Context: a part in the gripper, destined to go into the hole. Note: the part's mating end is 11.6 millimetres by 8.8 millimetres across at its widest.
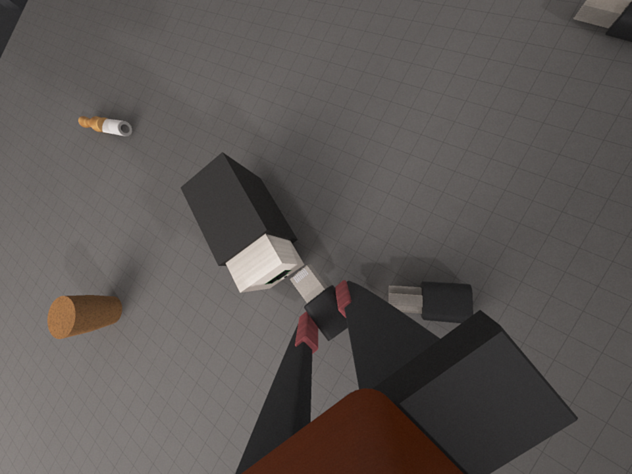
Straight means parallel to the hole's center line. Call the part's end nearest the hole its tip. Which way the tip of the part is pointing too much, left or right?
It points too much to the left.
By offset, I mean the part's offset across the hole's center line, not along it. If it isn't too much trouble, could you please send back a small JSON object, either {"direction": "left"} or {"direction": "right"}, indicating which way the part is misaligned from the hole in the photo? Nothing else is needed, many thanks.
{"direction": "right"}
